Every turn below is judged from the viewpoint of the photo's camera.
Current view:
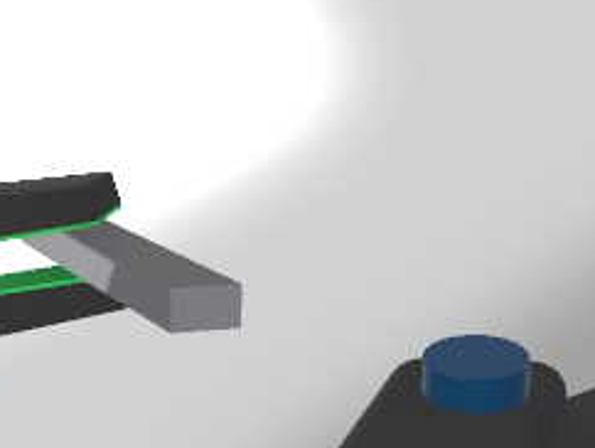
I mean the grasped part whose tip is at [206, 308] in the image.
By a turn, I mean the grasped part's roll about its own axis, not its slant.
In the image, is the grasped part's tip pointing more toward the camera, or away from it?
toward
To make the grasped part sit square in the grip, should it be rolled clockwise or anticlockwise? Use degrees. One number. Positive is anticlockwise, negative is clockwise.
19
